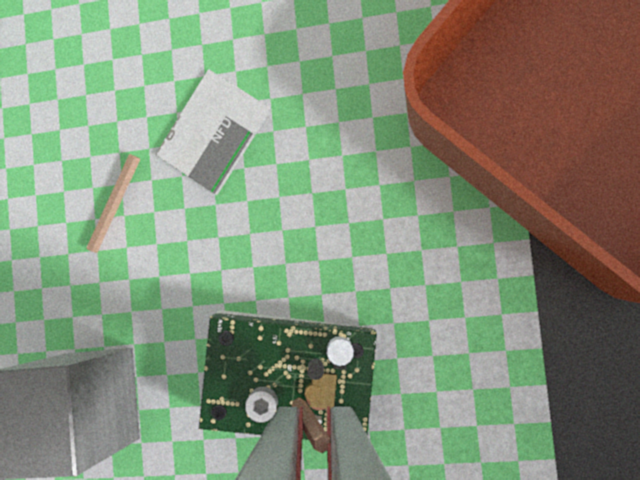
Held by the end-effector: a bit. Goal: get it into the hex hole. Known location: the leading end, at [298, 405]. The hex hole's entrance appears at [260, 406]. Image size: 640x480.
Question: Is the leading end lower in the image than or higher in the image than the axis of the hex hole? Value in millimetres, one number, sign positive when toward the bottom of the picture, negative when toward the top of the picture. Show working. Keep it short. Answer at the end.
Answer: Leading end at [298, 405], hex hole at [260, 406]
Gap along the axis ≈ 0.5 mm
Pushed straight in, it lands at [298, 404]
Its miss has a component of 1.9 px toward the top of the picture
Scale that way ≈ 3.73 px/mm
Offset = 1.9 / 3.73 = 0.5 mm
So: -0.5
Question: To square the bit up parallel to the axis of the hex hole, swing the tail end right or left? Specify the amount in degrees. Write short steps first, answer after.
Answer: Leading end at [298, 405]
30 mm back along its center line: [319, 439]
If it were straight, that would be at [293, 438]
The difference has a component of 25.6 px right
At about 4.54 px/mm, that's 25.6 / 4.54 = 5.6 mm
Its tail end leans asin(5.6 / 30) = 11° that way, so its leading end points left
So: left, 11 degrees
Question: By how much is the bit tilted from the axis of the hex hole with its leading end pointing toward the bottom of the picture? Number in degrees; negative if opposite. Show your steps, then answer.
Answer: Leading end at [298, 405]
30 mm back along its center line: [319, 439]
If it were straight, that would be at [293, 438]
The difference has a component of 1.3 px toward the bottom of the picture
At about 4.58 px/mm, that's 1.3 / 4.58 = 0.3 mm
Its tail end leans asin(0.3 / 30) = 1° that way, so its leading end points toward the top of the picture
So: -1
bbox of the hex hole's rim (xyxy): [252, 398, 268, 415]
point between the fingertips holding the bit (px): [314, 418]
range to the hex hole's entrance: 17.1 cm
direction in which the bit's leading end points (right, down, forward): [-0.19, 0.02, 0.98]
